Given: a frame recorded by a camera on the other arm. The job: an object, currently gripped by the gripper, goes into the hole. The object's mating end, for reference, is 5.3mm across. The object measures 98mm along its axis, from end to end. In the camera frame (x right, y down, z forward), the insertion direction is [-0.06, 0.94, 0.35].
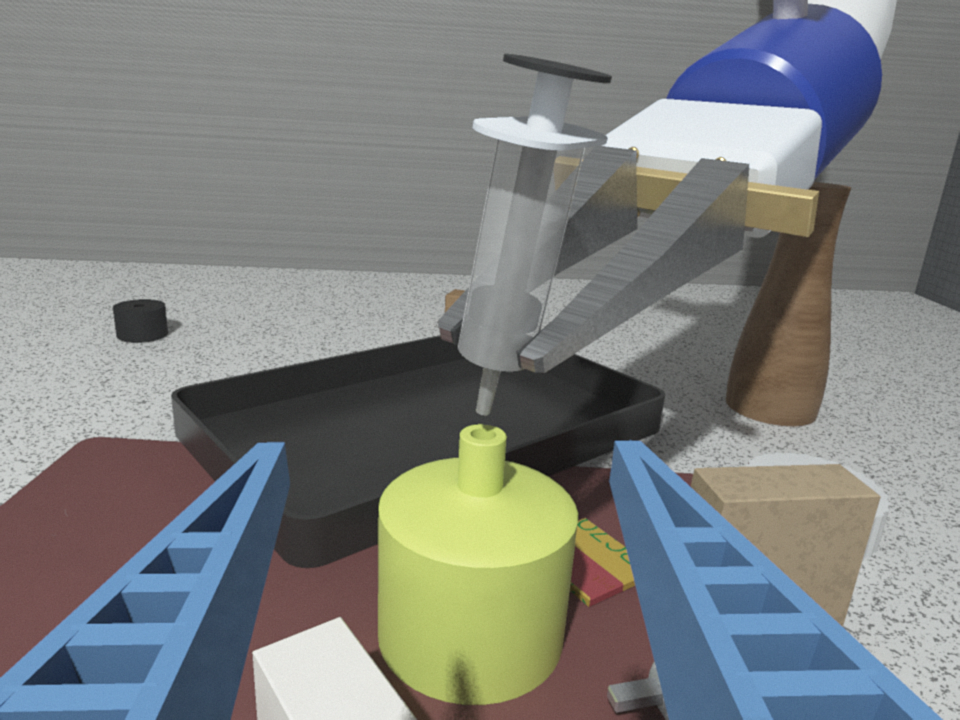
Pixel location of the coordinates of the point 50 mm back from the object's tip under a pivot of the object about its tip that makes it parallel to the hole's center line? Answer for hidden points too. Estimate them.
(493, 246)
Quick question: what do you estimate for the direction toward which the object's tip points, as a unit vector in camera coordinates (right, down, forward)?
[-0.18, 0.88, 0.44]
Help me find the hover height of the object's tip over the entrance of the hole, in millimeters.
8.2 mm
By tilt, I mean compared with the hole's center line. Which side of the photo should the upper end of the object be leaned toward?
The left.
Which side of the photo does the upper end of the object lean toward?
The right.
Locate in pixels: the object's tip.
(482, 411)
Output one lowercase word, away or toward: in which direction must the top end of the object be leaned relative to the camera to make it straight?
away
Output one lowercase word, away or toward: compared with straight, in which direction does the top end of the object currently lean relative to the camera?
toward
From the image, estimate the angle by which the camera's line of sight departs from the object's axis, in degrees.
60°
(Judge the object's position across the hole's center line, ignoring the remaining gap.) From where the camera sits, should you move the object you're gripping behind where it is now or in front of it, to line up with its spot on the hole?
Behind
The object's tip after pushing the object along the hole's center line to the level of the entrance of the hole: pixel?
(481, 436)
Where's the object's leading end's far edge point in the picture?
(483, 407)
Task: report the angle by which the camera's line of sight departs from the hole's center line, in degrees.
64°
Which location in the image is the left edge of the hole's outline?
(470, 433)
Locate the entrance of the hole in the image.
(483, 434)
